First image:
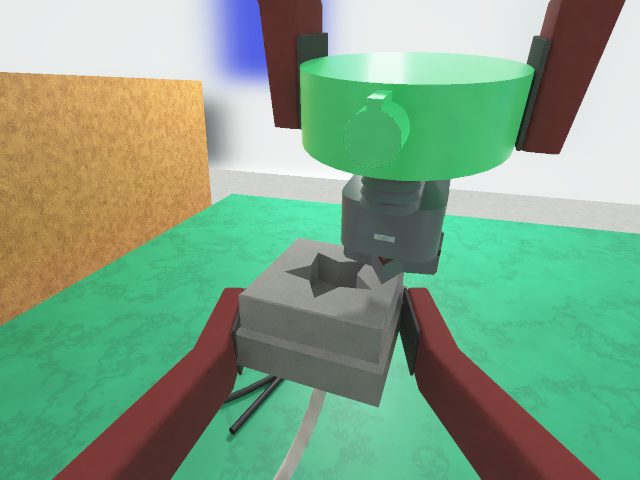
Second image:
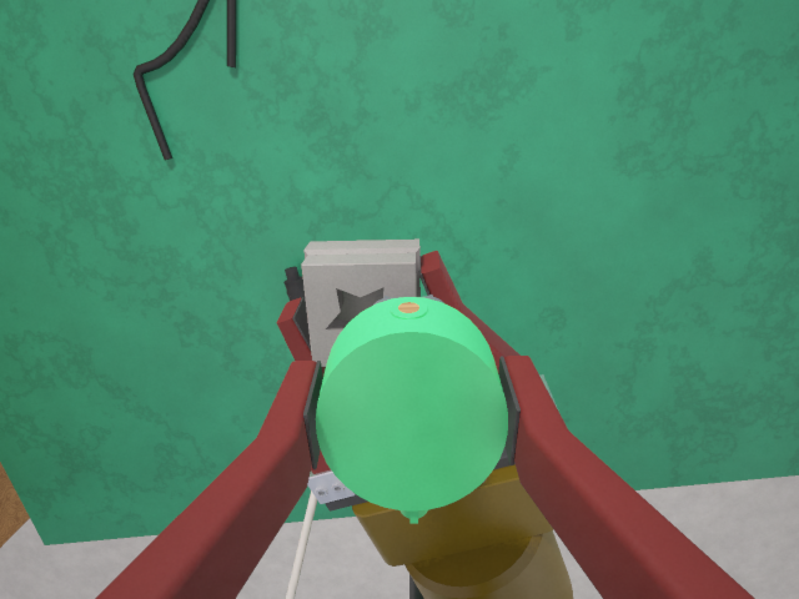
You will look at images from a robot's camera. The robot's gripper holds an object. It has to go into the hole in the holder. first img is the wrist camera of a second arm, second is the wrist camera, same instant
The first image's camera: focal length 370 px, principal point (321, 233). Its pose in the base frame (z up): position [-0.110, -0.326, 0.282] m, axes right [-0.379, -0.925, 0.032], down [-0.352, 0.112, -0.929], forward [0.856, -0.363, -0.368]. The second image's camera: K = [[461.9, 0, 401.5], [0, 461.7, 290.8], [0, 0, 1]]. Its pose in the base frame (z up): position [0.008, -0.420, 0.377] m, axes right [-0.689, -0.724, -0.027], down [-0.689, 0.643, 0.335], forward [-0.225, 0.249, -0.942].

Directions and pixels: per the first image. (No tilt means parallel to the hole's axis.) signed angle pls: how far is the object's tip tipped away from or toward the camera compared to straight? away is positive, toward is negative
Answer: +7°
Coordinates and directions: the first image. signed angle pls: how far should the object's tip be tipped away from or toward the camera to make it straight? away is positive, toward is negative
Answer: -7°
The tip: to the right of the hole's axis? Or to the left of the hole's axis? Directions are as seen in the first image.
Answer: Right
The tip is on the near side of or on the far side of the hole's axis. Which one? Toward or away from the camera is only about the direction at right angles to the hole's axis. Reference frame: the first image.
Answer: Near side
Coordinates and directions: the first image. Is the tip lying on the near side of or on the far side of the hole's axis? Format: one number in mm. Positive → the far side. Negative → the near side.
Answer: -1.8
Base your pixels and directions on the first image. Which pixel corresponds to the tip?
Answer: (390, 258)
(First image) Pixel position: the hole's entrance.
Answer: (331, 273)
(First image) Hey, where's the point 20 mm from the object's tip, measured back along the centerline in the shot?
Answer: (398, 189)
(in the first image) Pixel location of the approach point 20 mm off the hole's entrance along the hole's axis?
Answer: (333, 207)
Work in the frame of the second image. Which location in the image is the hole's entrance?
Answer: (361, 317)
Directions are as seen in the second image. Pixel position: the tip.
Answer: (409, 321)
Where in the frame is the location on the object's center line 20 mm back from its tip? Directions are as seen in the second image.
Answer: (410, 359)
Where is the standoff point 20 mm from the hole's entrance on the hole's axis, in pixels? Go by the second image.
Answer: (355, 346)
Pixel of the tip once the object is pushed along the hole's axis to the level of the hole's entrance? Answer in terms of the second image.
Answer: (409, 312)
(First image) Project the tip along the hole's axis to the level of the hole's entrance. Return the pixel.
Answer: (388, 281)
